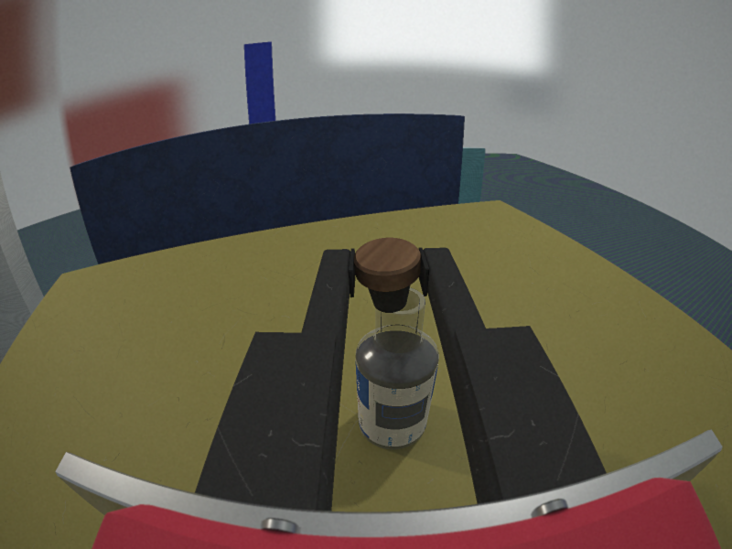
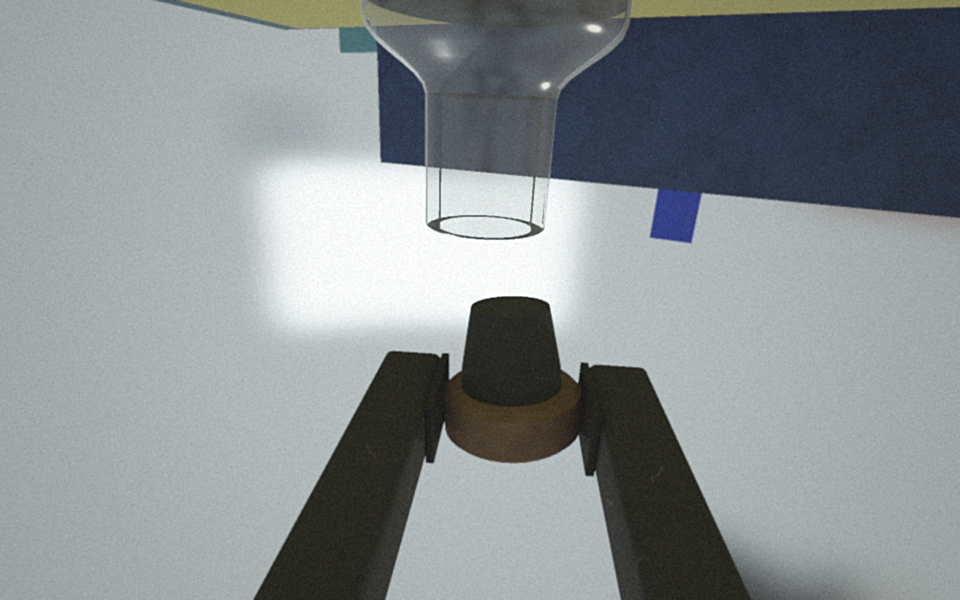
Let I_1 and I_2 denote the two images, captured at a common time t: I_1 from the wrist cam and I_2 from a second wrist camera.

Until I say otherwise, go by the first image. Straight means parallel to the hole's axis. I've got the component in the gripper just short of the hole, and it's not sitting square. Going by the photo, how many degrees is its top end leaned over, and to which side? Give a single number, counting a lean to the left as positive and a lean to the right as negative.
4°
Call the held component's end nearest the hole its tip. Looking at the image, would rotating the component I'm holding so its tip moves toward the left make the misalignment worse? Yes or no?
No
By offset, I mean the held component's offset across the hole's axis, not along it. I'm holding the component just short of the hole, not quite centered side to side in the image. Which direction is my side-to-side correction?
Rightward.
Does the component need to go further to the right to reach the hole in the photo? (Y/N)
Y
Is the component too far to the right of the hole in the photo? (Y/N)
N
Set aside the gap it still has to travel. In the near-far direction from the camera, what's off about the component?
It's too near the camera.
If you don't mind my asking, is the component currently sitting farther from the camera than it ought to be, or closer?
closer
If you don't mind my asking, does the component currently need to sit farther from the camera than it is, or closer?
farther
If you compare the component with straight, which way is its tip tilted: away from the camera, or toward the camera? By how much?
Away from the camera, 6 degrees
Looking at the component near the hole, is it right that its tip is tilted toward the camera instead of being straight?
No
